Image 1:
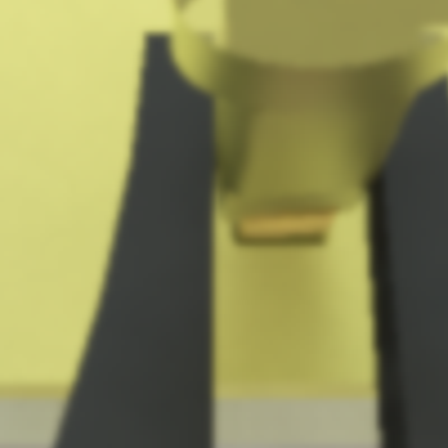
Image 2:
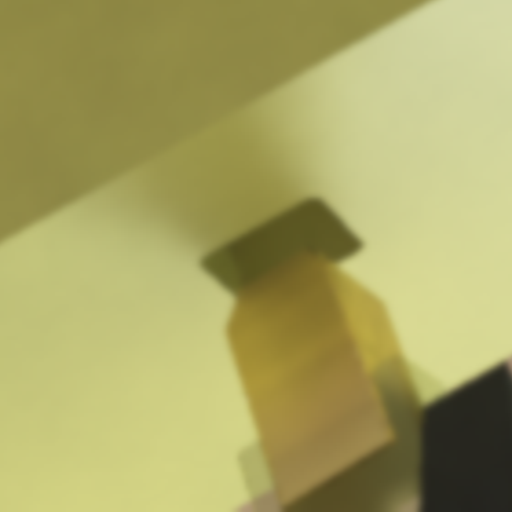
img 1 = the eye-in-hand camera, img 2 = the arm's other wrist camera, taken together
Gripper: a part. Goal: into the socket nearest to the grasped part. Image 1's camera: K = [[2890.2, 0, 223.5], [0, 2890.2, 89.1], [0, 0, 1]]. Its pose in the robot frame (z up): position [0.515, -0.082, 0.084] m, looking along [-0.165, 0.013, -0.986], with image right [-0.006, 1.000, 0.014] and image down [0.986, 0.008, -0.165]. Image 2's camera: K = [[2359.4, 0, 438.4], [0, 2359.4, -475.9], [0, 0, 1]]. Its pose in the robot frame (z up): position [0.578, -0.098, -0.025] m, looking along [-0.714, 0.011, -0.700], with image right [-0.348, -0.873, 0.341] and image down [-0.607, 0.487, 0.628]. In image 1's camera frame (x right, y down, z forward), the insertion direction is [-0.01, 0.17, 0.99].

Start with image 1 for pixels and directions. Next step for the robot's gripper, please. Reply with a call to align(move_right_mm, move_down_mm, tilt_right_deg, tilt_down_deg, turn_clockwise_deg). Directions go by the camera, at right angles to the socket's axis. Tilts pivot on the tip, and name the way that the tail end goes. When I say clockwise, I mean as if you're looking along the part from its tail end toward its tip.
align(0.0, 0.1, 0, 0, 5)

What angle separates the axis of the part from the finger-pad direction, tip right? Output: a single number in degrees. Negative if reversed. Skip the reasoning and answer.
-1

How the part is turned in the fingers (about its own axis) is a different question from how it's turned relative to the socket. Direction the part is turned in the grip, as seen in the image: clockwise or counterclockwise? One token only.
counterclockwise

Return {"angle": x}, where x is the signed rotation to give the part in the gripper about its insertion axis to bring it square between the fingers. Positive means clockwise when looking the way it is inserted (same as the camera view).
{"angle": 6}
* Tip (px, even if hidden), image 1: (281,192)
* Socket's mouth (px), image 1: (280,196)
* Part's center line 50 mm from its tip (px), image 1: (326,21)
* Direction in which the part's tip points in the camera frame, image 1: [-0.01, 0.17, 0.99]
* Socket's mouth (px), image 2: (283,254)
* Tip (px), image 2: (294,283)
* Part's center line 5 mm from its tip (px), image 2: (332,394)
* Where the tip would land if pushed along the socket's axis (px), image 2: (284,255)
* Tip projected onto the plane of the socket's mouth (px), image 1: (281,195)
